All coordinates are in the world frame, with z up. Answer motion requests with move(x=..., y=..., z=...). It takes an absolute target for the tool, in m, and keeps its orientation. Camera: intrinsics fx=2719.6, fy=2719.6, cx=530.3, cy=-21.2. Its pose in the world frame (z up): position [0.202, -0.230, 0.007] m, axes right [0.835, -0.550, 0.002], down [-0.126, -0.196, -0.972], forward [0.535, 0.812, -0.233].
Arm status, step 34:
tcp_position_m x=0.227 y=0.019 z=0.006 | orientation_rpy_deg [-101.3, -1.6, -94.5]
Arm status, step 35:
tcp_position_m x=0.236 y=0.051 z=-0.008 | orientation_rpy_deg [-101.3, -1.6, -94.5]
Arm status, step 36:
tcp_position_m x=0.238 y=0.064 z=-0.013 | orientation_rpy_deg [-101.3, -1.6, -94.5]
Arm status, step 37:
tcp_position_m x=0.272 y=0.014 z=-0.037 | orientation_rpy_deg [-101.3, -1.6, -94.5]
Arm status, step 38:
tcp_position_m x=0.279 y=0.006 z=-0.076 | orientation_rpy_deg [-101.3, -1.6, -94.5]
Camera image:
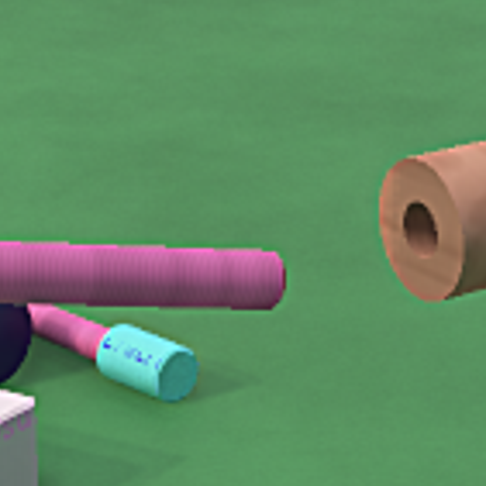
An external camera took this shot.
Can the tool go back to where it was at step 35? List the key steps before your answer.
Now at x=0.279 y=0.006 z=-0.076
Move by x=-0.043 y=0.045 z=0.068
x: 0.279 - 0.043 = 0.236
y: 0.006 + 0.045 = 0.051
z: -0.076 + 0.068 = -0.008
So: move(x=0.236, y=0.051, z=-0.008)

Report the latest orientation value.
[-101.3, -1.6, -94.5]

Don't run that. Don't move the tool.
move(x=0.279, y=0.006, z=-0.076)
